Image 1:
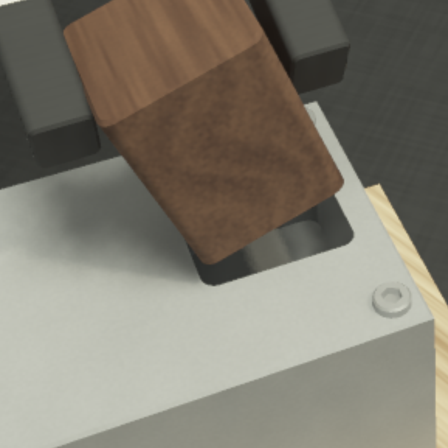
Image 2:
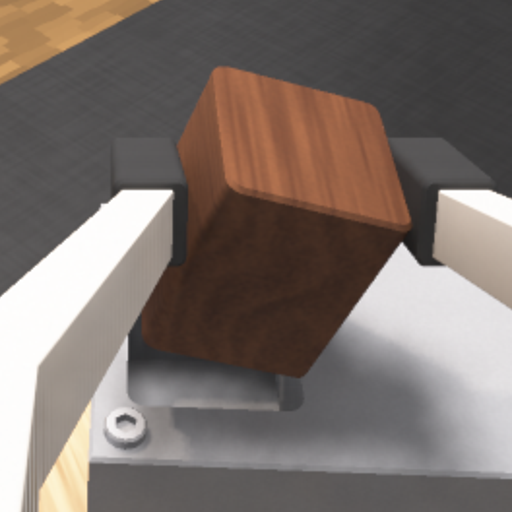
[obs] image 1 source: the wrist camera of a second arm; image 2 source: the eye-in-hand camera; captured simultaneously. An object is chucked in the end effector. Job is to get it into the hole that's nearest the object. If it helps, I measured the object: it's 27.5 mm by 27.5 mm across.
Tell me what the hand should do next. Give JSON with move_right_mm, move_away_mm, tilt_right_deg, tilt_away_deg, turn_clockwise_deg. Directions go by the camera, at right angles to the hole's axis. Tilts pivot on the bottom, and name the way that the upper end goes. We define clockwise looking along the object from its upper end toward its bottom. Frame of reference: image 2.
{"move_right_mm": -0.2, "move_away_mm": -1.3, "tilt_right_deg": -17, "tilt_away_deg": 1, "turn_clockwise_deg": 2}

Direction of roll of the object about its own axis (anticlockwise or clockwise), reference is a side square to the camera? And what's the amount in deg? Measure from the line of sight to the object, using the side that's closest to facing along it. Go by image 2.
Anticlockwise, 27 degrees
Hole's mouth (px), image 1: (258, 211)
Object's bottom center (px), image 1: (252, 180)
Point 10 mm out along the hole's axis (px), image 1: (251, 171)
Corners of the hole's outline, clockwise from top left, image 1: (162, 182), (306, 140), (358, 241), (204, 289)
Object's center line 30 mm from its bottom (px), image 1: (172, 57)
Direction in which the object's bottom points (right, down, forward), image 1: [0.27, 0.57, 0.78]
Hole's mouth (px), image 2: (211, 341)
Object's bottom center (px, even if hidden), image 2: (218, 298)
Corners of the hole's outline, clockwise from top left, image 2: (128, 278), (287, 284), (306, 411), (126, 405)
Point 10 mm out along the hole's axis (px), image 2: (216, 299)
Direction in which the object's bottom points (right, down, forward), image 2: [-0.30, 0.71, 0.64]
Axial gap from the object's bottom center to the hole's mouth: 9.0 mm
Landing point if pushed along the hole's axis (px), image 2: (214, 335)
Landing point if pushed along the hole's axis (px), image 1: (258, 216)

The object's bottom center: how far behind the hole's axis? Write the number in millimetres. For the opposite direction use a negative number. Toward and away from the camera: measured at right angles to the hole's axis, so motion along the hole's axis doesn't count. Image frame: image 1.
-1.3
